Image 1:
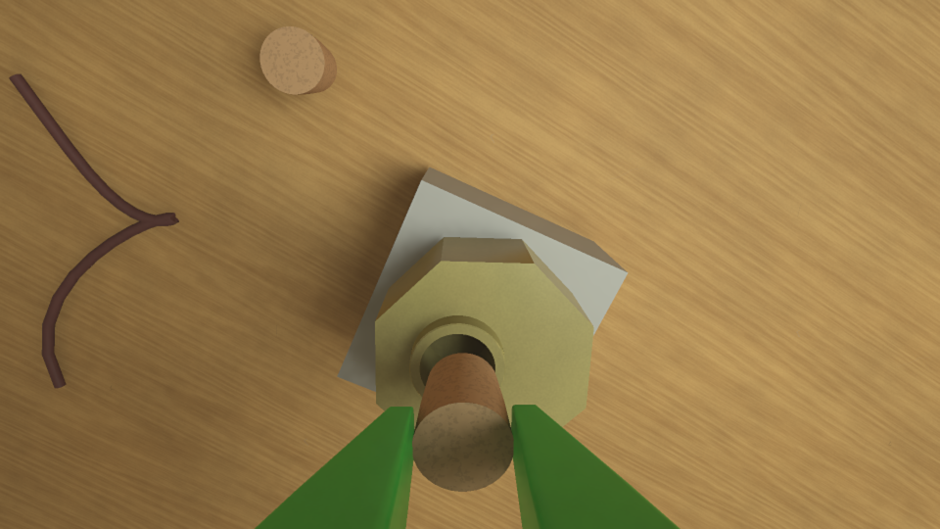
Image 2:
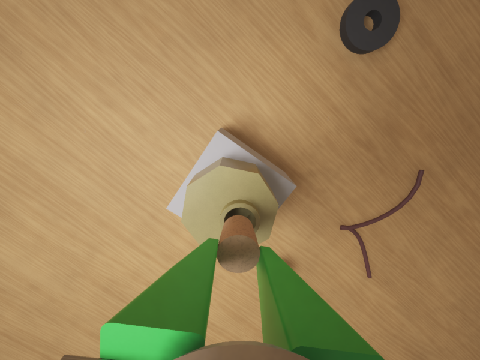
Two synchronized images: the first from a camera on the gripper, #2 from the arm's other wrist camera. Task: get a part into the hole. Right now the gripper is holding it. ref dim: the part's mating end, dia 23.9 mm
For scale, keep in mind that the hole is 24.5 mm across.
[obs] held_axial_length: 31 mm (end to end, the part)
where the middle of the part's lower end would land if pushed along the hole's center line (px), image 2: [237, 222]
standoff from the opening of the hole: 11 mm

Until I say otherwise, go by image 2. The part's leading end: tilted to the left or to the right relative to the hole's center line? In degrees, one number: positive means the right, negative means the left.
0

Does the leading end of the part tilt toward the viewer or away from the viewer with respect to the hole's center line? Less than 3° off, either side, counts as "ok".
ok
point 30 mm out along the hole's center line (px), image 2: [240, 244]
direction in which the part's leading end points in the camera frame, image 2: [-0.02, -0.27, 0.96]
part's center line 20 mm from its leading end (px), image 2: [238, 244]
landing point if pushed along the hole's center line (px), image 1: [462, 369]
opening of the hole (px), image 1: [457, 369]
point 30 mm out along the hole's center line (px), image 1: [457, 420]
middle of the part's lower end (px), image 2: [237, 228]

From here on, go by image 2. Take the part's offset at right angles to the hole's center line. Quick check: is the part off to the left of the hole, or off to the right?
It's off to the left.
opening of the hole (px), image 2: [239, 222]
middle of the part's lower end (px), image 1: [462, 385]
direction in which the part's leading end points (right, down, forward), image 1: [-0.02, -0.27, 0.96]
